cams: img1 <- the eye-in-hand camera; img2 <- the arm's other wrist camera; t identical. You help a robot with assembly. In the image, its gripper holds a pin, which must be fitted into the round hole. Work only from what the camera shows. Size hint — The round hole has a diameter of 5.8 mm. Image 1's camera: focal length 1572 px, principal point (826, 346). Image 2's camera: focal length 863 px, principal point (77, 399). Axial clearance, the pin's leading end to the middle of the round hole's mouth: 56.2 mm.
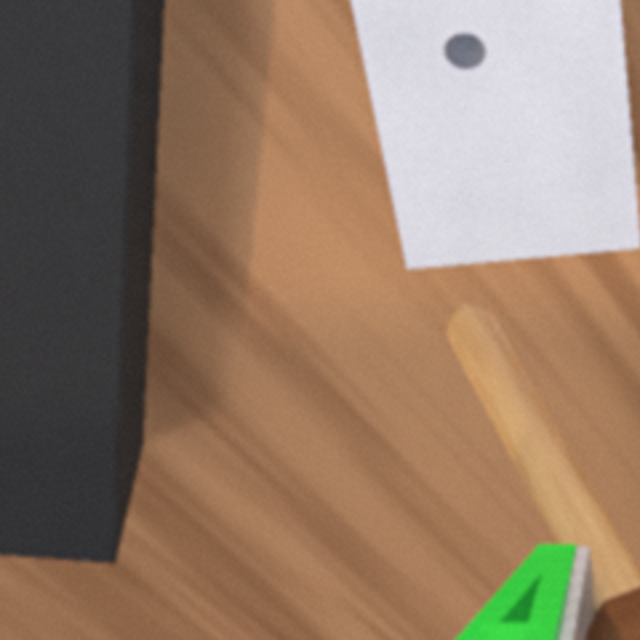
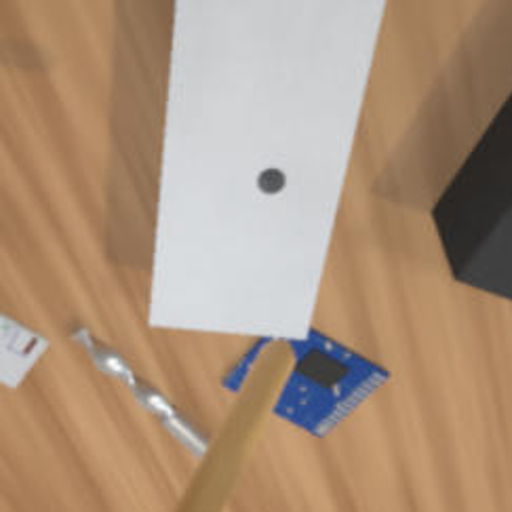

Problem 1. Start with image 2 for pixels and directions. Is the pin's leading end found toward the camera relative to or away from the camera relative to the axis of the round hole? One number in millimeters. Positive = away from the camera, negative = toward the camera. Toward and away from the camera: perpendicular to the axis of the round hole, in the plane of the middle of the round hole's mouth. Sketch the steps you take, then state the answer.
Image 2: tip at (283, 344), round hole at (271, 181)
Image 1: tip at (462, 311), round hole at (465, 51)
Let g be the gap along the axis, d the offset away from image 2's camera, and s the offset to the right in image 2
s ≈ 0.3 mm
In image 2 it looks 24.3 mm out along the axis: 0.45 g + 0.89 d = 24.3
In image 1 it looks 29.2 mm out along the axis: 0.5 g - 0.81 d + 0.31 s = 29.2
Solving: g = 56.3 mm, d = -1.2 mm
Final answer: -1.2
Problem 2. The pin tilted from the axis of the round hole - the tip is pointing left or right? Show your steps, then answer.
Tip at (283, 344)
30 mm back along its center line: (217, 474)
If it were straight, that would be at (293, 488)
The difference has a component of 75.1 px left
At about 8.01 px/mm, that's 75.1 / 8.01 = 9.4 mm
Its tail end leans asin(9.4 / 30) = 18° that way, so its tip points right
Final answer: Right
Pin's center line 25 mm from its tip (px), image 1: (537, 447)
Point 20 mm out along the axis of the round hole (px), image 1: (463, 129)
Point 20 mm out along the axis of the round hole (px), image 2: (274, 231)
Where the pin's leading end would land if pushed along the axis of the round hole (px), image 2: (272, 175)
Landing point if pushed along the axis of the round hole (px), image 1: (466, 59)
